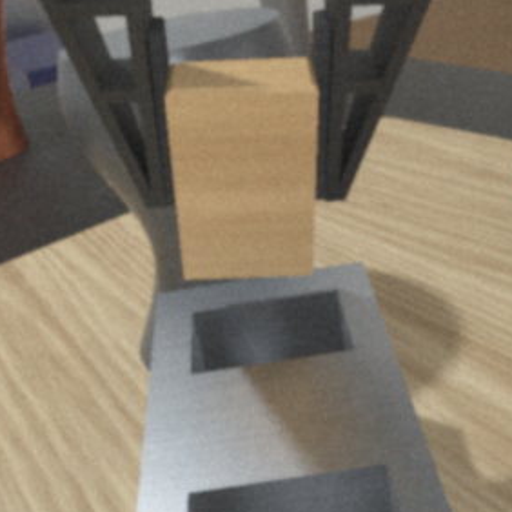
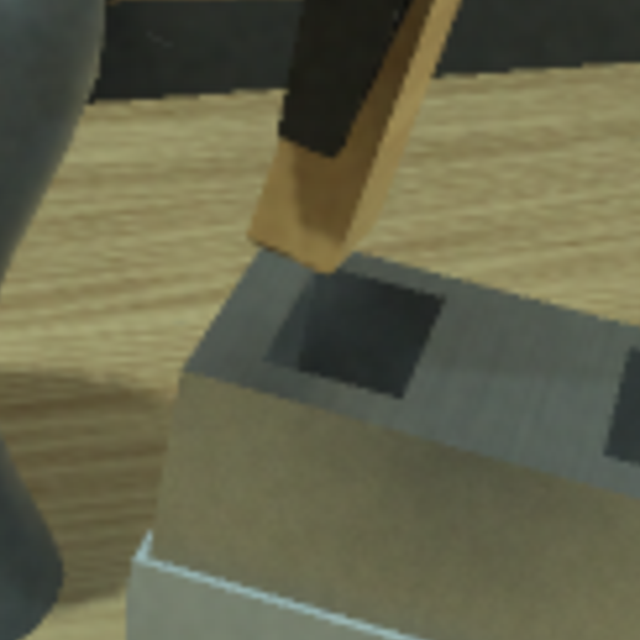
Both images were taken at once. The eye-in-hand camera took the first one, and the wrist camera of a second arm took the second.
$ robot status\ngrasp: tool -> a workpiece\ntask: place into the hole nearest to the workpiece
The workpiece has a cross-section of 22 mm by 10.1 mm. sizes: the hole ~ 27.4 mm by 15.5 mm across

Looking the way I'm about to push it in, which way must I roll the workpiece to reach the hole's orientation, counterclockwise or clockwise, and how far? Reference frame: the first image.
Counterclockwise, 2.6°.
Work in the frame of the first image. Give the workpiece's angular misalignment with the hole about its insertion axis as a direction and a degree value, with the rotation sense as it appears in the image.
clockwise 2.6 deg
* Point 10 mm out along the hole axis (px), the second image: (374, 248)
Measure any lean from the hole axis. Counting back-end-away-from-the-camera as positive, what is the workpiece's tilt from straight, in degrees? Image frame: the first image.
-7.9 degrees
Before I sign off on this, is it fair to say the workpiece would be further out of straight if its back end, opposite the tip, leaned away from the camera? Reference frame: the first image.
No
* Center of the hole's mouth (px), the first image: (267, 330)
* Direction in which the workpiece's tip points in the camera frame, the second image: [-0.30, 0.91, 0.30]
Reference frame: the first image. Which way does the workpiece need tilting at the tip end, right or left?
Right
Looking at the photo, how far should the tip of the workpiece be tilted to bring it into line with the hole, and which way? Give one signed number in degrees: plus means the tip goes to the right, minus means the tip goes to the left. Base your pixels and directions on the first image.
6.5°
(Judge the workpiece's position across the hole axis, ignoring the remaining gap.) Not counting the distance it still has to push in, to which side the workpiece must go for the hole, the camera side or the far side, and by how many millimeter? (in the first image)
To the camera side, 7.0 mm.
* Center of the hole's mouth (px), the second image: (357, 327)
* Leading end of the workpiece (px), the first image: (247, 260)
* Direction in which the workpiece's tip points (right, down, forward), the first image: [0.05, 0.84, 0.53]
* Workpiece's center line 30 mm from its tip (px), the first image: (242, 116)
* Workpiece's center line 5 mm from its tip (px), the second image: (325, 195)
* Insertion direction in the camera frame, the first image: [0.17, 0.89, 0.42]
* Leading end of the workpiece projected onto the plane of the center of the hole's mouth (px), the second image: (294, 317)
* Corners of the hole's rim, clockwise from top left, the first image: (191, 312), (337, 289), (354, 349), (190, 375)
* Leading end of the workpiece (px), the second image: (311, 236)
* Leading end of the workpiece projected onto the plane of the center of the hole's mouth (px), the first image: (256, 305)
